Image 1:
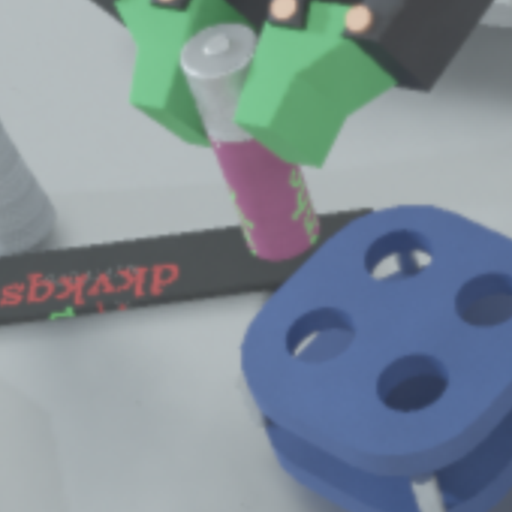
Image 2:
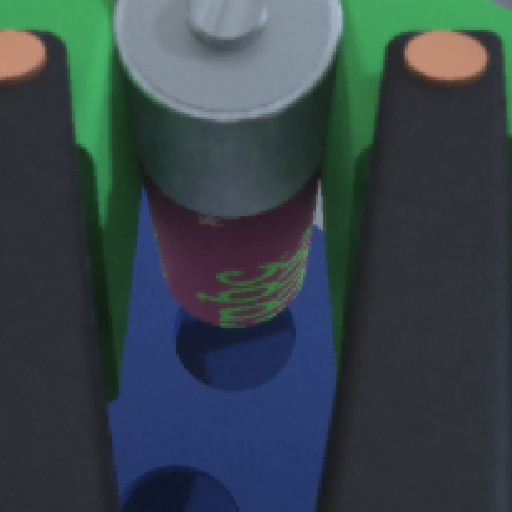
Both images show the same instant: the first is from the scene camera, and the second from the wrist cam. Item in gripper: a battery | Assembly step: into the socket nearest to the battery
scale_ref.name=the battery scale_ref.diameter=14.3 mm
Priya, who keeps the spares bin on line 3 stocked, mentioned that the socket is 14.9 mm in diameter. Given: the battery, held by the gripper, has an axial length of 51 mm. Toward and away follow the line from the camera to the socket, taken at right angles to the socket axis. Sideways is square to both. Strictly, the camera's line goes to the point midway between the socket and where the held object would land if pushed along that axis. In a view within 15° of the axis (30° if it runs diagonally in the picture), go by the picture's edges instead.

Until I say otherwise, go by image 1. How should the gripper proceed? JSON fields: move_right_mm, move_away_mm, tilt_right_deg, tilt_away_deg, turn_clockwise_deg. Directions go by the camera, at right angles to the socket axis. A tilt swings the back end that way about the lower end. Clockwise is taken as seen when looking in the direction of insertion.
{"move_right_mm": 0.3, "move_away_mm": -0.1, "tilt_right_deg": 0, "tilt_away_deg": 0, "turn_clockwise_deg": 0}
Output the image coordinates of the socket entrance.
(320,334)
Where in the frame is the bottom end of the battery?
(284,234)
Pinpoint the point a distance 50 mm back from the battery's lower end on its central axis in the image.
(218,48)
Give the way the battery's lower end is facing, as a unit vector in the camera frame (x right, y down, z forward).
[0.13, 0.73, 0.67]
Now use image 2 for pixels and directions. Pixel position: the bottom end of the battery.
(234,259)
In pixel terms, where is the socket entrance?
(234,333)
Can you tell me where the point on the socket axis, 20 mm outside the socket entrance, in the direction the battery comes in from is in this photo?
(232,289)
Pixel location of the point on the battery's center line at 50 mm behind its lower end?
(227,17)
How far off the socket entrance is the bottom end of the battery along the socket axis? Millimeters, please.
30.7 mm
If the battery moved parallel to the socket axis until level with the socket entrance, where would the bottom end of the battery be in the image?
(236,332)
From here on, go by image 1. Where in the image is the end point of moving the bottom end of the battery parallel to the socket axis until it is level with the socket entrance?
(319,335)
